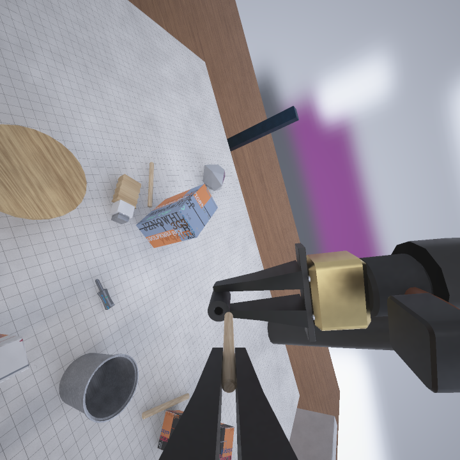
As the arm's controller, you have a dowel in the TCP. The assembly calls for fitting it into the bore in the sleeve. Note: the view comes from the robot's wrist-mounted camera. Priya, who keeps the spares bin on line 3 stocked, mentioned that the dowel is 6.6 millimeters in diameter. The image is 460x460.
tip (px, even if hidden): [228, 315]
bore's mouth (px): [218, 311]
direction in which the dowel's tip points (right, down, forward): [-0.01, -0.04, 1.00]
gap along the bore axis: 10.0 mm
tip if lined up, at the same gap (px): [217, 317]
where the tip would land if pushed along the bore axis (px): [229, 309]
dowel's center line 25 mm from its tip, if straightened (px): [227, 334]
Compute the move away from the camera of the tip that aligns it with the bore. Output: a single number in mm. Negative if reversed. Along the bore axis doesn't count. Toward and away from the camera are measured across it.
2.9
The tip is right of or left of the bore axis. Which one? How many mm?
8.8 mm right
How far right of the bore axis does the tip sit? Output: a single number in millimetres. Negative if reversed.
8.8
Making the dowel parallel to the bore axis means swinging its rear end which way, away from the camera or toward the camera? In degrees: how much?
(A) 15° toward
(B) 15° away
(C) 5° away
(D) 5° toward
C
